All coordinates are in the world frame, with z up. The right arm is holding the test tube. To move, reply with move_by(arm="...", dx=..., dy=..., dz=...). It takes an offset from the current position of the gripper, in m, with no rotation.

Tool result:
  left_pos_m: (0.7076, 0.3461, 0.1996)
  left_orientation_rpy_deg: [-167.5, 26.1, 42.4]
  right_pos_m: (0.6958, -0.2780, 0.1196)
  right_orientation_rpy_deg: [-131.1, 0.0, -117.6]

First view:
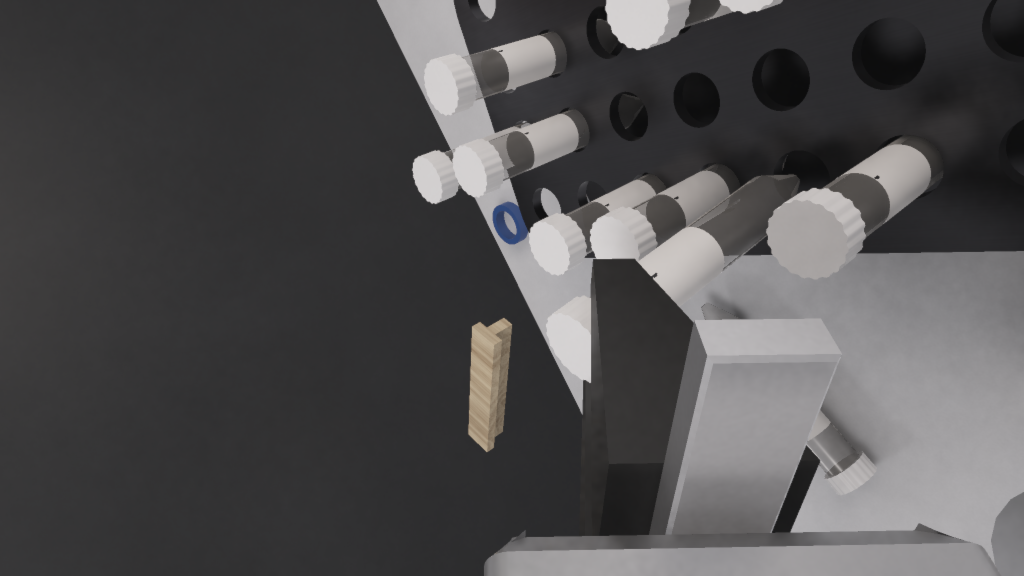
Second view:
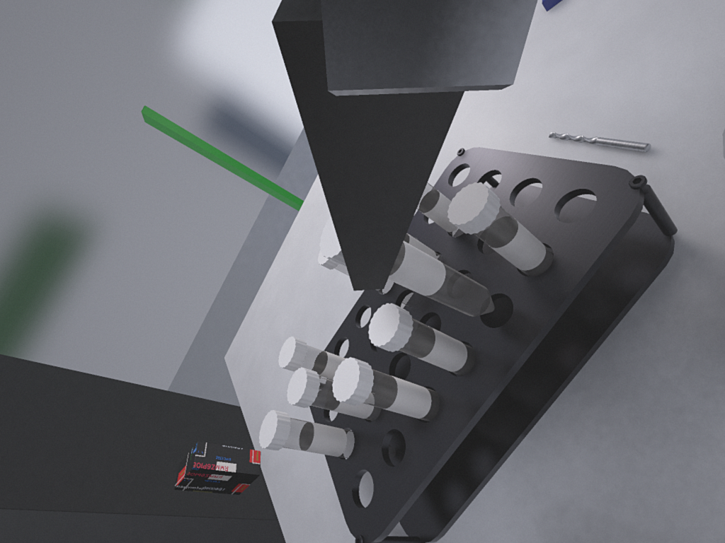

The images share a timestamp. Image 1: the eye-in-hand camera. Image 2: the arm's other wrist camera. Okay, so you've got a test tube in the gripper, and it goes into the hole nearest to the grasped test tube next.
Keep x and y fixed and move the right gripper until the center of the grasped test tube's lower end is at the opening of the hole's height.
move_by(arm="right", dx=0.0000, dy=0.0000, dz=-0.0029)
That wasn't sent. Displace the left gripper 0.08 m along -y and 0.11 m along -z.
move_by(arm="left", dx=0.0000, dy=-0.0800, dz=-0.1100)
